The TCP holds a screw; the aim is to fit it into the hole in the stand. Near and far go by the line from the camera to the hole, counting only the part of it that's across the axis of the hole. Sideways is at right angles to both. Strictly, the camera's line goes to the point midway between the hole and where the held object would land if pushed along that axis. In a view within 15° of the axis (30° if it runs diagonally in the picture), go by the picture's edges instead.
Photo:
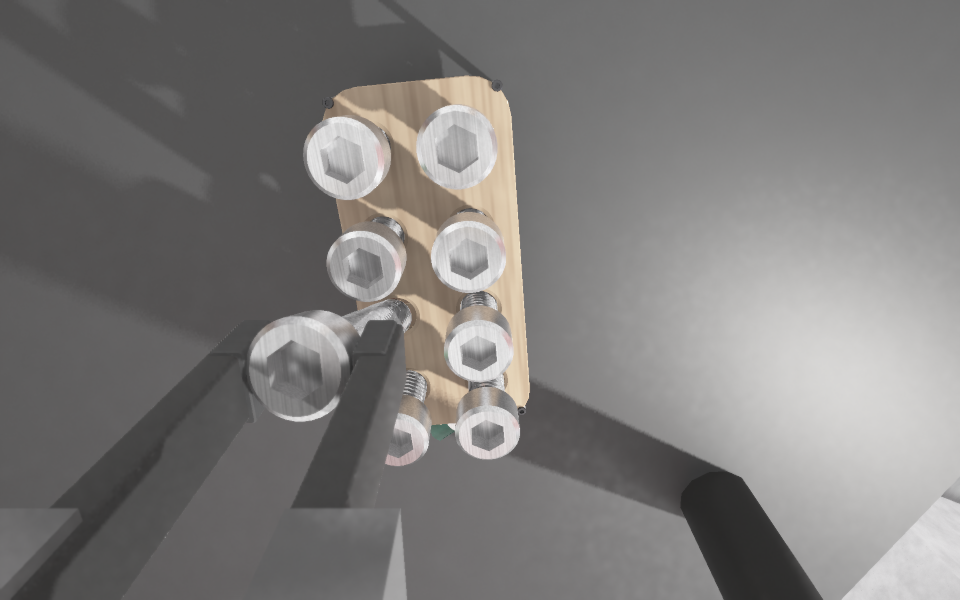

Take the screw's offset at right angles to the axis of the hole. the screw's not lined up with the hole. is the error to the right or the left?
to the left
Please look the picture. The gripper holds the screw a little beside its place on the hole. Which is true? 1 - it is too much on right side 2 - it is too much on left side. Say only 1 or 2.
2
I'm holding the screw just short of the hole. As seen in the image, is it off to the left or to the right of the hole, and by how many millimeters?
To the left, 1.5 mm
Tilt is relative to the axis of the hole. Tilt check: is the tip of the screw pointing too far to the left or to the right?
right
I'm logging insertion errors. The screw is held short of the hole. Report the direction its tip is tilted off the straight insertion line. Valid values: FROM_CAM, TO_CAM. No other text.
FROM_CAM
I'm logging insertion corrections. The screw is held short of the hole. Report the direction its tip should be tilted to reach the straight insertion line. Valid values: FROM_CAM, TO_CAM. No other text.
TO_CAM
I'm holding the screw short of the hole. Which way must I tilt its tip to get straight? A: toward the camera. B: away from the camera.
A
